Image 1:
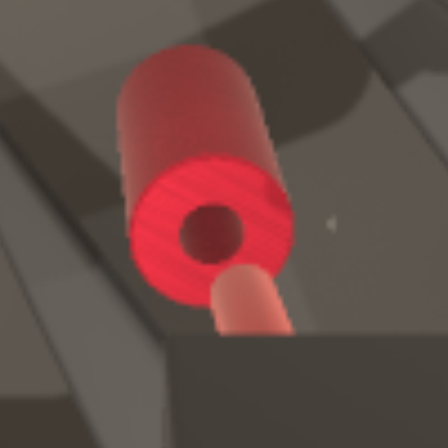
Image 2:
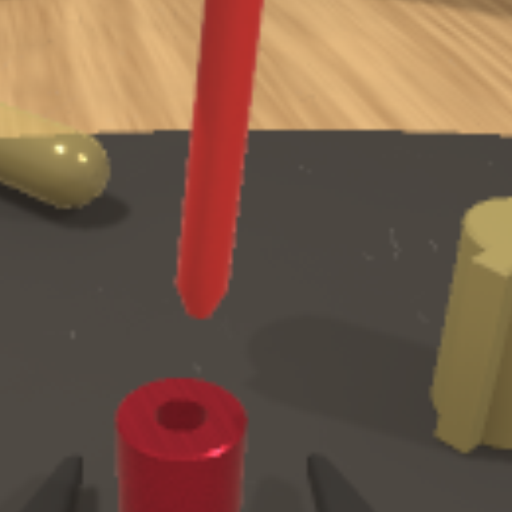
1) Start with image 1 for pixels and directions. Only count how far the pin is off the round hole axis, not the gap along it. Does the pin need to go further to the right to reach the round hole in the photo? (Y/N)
N

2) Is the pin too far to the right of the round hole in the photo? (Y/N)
Y

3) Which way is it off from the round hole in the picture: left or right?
Right

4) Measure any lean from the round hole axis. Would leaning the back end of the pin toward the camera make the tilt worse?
Yes

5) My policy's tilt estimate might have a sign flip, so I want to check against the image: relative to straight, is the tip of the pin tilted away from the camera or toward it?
The tip is tilted away from the camera.

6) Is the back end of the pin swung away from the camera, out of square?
No

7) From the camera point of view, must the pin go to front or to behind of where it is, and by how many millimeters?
To behind, 1.1 mm

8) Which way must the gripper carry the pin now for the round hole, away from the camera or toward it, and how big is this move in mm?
Away from the camera, 1.1 mm.
